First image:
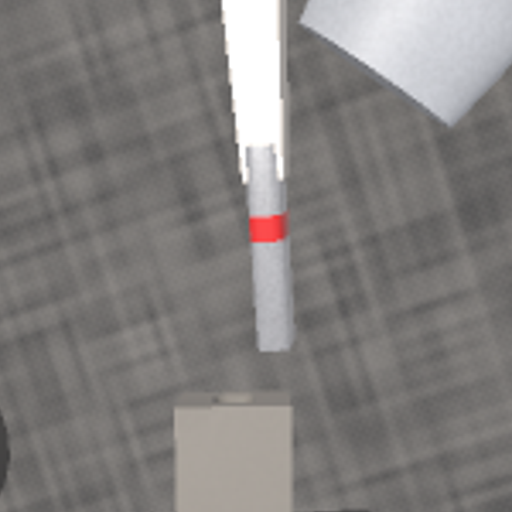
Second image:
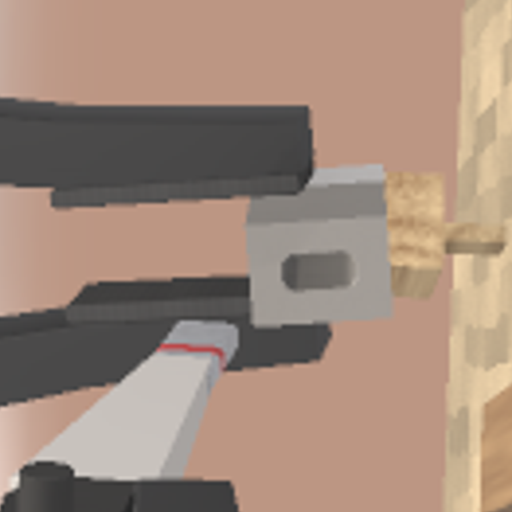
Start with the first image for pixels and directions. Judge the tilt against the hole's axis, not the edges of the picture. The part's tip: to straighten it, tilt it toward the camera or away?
Toward, by 6°.

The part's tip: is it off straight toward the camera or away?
Away, by 6°.

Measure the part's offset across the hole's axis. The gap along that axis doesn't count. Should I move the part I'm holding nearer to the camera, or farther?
I should move it farther.

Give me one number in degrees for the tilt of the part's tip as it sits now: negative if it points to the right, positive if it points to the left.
-3°

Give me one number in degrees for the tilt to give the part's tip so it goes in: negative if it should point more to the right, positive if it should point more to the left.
+3°

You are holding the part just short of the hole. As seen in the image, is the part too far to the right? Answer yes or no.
Yes
